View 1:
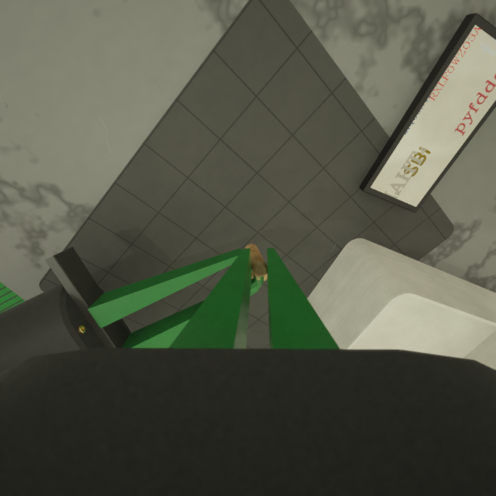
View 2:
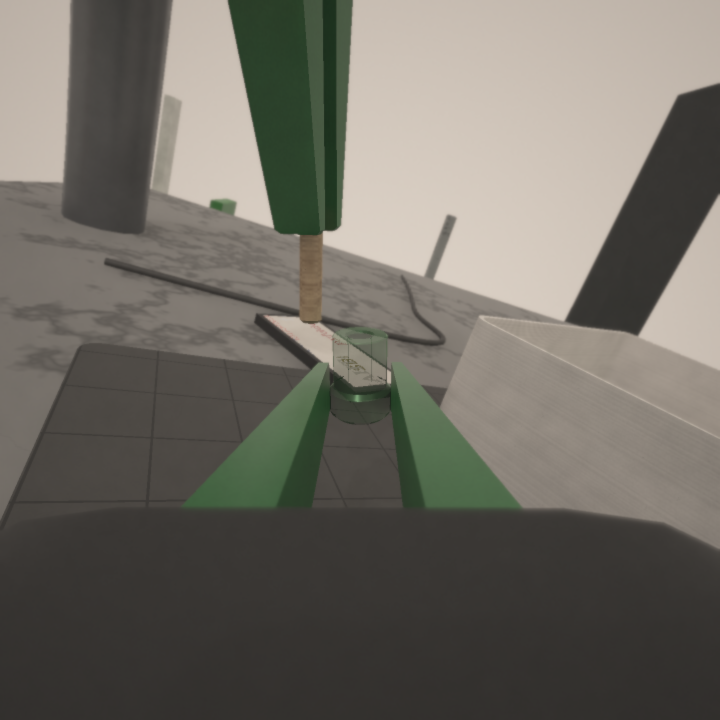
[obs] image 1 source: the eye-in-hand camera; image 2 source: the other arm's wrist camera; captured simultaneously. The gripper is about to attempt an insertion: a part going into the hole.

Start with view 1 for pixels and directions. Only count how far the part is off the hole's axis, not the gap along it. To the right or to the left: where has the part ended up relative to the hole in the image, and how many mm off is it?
To the right, 1.0 mm

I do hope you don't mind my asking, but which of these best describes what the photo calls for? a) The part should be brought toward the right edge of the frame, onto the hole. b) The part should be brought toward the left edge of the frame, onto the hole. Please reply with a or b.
b

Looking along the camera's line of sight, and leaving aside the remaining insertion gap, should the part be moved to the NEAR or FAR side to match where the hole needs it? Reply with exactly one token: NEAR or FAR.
FAR

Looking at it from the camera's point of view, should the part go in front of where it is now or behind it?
behind

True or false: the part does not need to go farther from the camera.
False

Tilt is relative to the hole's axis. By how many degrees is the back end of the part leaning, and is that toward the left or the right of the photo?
7°, toward the right.

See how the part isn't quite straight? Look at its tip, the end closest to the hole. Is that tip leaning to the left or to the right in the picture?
Left
